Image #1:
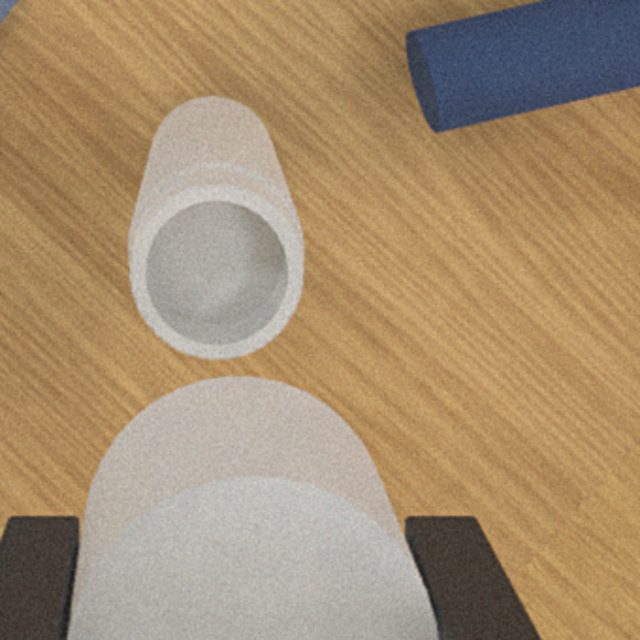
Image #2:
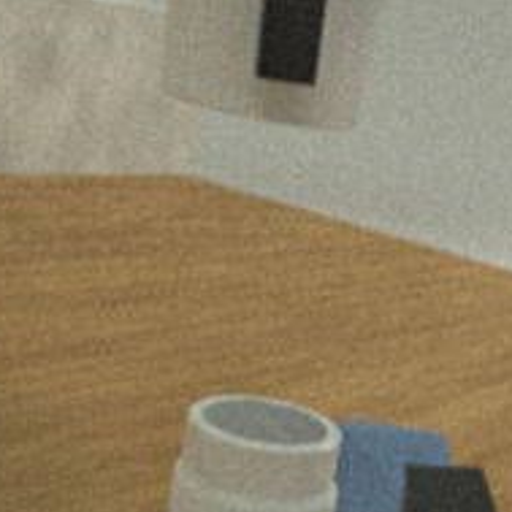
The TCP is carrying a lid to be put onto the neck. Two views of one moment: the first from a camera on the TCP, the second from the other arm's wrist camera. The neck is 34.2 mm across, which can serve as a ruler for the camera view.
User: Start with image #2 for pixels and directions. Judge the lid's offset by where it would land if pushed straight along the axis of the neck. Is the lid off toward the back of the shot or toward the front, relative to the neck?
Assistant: Toward the front
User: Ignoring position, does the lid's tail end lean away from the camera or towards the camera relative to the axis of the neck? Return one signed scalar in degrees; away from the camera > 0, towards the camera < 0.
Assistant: -2
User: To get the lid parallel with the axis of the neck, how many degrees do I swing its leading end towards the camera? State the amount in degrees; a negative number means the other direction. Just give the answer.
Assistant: 2
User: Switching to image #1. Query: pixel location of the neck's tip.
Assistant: [216, 272]
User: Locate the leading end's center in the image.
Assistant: [236, 529]
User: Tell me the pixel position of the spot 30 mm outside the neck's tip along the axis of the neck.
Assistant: [219, 337]
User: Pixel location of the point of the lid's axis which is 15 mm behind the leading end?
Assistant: [246, 614]
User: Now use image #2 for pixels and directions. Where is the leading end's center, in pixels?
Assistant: [260, 106]
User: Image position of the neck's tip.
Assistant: [265, 421]
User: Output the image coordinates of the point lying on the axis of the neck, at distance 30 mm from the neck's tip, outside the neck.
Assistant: [287, 284]
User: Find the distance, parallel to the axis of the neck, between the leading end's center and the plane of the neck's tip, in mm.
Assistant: 62.8 mm
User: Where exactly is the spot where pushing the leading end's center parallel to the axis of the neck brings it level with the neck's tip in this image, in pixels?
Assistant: [218, 417]
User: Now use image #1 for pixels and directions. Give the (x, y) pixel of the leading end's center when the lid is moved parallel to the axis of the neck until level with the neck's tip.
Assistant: [224, 327]
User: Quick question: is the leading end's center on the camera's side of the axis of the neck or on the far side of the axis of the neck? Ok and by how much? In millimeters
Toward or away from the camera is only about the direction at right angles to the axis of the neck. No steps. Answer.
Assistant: Far side, 10.6 mm
